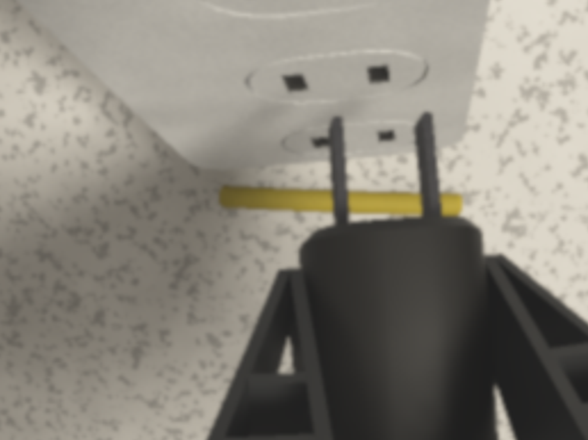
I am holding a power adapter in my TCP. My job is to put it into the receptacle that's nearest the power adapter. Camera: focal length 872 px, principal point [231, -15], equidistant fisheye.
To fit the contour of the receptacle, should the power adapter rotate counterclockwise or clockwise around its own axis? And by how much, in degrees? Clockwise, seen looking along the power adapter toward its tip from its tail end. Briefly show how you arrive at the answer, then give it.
Across its tip, its midline runs from [329, 122] to [427, 117]
Matched to the receptacle, that would run from [329, 124] to [428, 114]
So it's rolled about 11° clockwise
Answer: 11 deg counterclockwise
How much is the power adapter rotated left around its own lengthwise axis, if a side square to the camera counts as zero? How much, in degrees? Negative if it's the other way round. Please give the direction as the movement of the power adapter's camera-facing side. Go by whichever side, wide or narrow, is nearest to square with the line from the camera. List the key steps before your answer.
Across its tip, its midline runs from [329, 122] to [427, 117]
Square to the camera, that would run from [329, 124] to [428, 114]
So it's rolled about 10° right
Answer: -10
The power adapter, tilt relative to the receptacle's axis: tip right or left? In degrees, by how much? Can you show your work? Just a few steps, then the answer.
Tip at [379, 120]
30 mm back along its center line: [395, 331]
If it were straight, that would be at [395, 331]
The difference has a component of 0.0 px left
At about 7.45 px/mm, that's 0.0 / 7.45 = 0.0 mm
Its tail end leans asin(0.0 / 30) = 0° that way
Answer: 0 deg
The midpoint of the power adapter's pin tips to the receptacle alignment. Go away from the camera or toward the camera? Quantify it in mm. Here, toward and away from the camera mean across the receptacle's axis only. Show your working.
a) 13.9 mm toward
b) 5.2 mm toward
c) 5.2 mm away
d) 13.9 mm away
Tip at [379, 120], receptacle at [336, 78]
Gap along the axis ≈ 8.5 mm
Pushed straight in, it lands at [373, 64]
Its miss has a component of 11.4 px toward the camera
Scale that way ≈ 2.19 px/mm
Offset = 11.4 / 2.19 = 5.2 mm
Answer: c
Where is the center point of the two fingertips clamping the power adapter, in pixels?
[390, 294]
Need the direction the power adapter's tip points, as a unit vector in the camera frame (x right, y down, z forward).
[-0.03, -0.90, 0.42]
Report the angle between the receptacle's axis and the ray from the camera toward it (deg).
71
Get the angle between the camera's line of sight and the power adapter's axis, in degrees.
74
